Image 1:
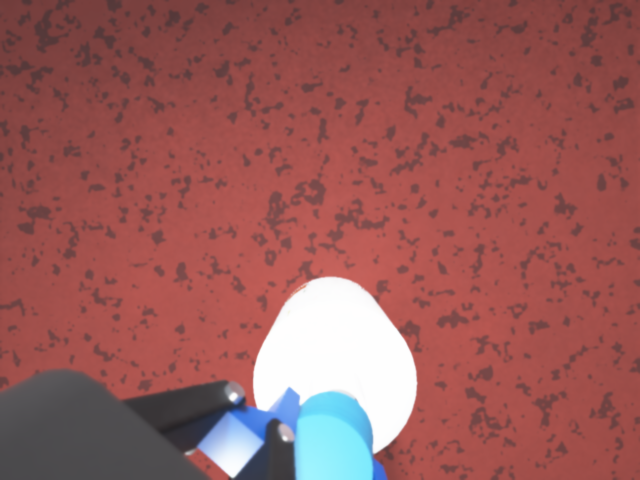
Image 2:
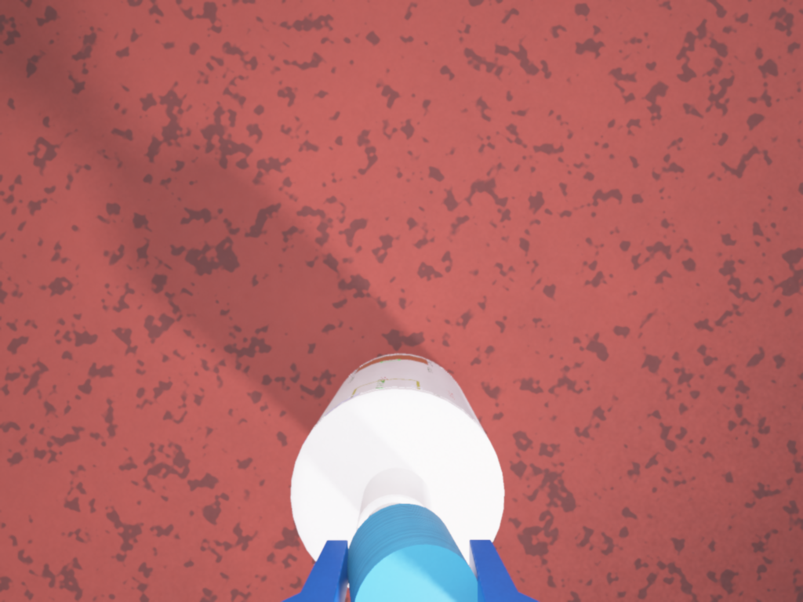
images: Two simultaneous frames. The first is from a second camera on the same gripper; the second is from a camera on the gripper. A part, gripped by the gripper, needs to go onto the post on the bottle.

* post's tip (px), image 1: (337,412)
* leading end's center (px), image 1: (332,433)
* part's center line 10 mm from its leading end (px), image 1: (327,448)
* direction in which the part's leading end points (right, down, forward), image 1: [0.17, 0.09, 0.98]
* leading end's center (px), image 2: (400,556)
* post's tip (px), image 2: (395,534)
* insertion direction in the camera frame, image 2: [0.01, -0.03, 1.00]
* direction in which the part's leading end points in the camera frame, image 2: [-0.18, -0.01, 0.98]
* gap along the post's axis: 12.7 mm
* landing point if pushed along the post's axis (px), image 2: (401,529)
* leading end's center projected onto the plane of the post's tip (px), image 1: (331,412)
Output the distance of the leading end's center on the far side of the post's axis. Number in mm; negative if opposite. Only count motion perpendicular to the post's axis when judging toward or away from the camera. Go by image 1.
-0.2
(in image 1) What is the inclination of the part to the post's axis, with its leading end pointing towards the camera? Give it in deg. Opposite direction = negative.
-7.1
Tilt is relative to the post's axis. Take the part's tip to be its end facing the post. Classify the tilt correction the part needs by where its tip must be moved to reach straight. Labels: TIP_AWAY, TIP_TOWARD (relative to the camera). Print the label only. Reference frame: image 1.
TIP_TOWARD
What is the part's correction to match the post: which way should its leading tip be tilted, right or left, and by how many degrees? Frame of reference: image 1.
Left, 8.7 degrees
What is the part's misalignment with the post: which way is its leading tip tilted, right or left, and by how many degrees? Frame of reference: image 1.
Right, 8.7 degrees
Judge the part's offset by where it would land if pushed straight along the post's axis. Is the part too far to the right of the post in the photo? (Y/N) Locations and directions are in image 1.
N
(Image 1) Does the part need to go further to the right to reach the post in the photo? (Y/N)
Y
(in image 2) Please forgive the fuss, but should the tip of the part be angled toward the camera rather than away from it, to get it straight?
Yes
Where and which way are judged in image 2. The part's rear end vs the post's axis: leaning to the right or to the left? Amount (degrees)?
11.2 degrees right
